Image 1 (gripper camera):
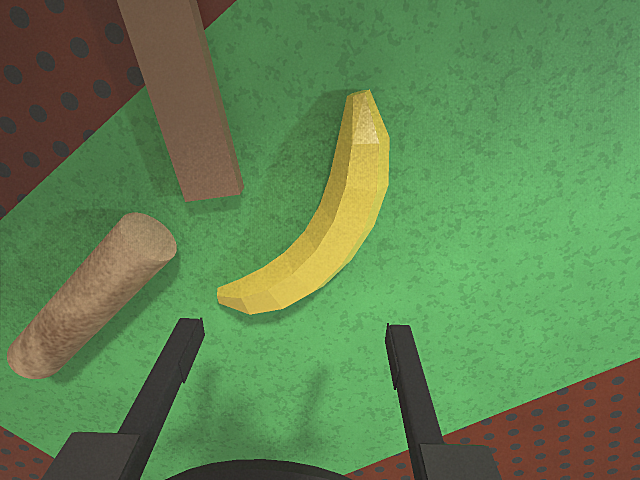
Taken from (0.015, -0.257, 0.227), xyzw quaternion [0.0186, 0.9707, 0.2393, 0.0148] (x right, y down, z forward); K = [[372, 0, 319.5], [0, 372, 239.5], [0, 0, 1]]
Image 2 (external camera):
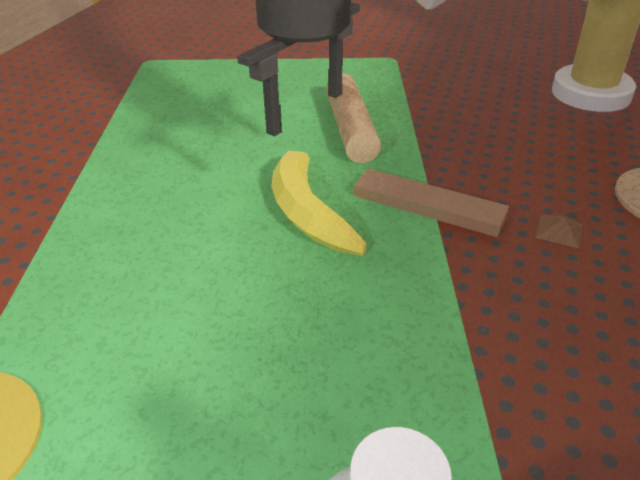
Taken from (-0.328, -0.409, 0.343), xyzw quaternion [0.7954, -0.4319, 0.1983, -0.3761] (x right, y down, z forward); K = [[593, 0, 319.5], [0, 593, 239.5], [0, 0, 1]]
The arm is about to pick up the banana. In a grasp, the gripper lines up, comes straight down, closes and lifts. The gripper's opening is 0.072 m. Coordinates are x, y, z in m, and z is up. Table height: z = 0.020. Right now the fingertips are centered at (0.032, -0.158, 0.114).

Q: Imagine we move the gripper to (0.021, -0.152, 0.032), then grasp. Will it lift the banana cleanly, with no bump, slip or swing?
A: Yes.

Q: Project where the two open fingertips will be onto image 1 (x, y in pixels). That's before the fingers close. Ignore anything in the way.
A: (264, 240) and (385, 244)

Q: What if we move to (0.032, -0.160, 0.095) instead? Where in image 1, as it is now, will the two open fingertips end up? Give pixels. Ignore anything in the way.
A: (214, 293) and (380, 298)

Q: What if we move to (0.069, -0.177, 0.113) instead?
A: (95, 287) and (286, 292)

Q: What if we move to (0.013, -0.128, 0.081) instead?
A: (270, 328) and (412, 332)

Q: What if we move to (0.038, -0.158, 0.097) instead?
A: (200, 300) and (365, 305)

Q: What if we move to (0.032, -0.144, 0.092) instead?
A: (223, 317) and (378, 322)

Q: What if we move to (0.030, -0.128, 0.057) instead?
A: (246, 299) and (373, 302)

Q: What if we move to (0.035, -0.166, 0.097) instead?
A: (204, 285) and (373, 290)

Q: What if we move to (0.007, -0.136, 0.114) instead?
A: (271, 364) and (443, 369)
